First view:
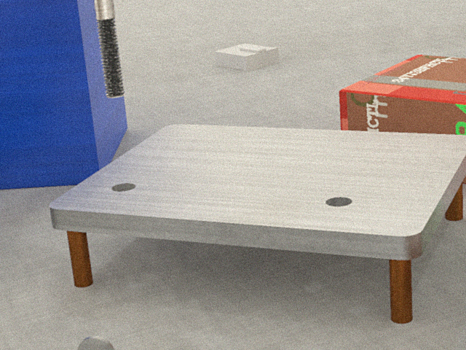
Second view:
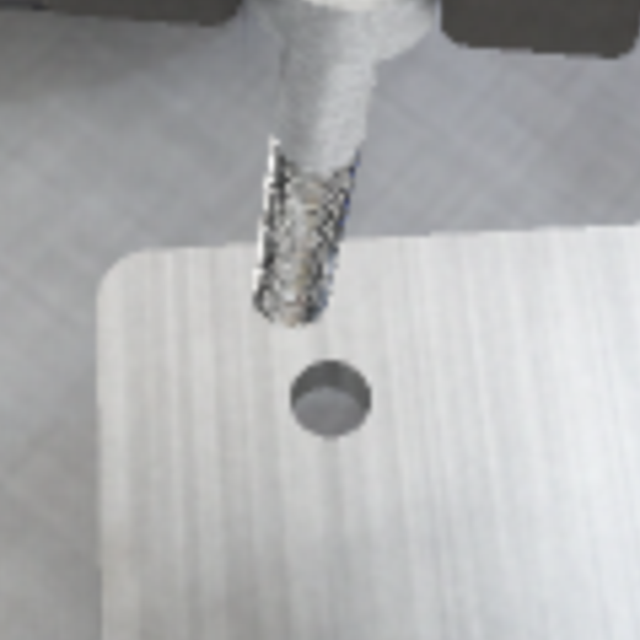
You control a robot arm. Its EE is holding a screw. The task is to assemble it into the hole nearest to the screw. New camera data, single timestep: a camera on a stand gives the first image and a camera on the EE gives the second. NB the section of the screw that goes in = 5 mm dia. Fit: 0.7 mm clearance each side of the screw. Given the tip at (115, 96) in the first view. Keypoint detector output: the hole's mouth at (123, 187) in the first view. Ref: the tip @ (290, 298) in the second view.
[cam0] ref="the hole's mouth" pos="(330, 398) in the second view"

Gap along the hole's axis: 0.026 m
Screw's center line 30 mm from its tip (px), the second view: (336, 20)
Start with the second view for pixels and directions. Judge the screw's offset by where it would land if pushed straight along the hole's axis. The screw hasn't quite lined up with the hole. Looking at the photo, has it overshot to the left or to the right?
It has overshot to the left.
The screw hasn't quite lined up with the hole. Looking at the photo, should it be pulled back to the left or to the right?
It should be pulled back to the right.
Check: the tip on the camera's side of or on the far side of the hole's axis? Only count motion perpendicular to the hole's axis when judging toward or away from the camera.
Camera's side
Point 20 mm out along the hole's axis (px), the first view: (114, 114)
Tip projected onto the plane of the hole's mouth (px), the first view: (127, 193)
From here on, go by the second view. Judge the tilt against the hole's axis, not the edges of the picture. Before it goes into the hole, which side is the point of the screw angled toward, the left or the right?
It's angled toward the left.
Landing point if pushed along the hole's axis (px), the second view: (278, 444)
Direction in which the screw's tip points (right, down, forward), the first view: [0.09, 0.96, 0.27]
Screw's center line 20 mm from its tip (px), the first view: (105, 15)
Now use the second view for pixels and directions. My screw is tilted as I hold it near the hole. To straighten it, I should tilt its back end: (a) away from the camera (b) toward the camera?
b
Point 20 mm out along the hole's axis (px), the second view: (346, 286)
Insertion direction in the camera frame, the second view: [-0.13, 0.51, 0.85]
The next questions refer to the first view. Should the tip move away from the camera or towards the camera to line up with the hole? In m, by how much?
Away, 0.005 m
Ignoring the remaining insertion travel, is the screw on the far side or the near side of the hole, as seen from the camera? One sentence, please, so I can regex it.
It is on the near side.
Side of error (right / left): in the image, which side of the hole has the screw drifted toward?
Right
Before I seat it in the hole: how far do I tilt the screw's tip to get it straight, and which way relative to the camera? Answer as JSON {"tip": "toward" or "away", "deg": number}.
{"tip": "away", "deg": 3.1}
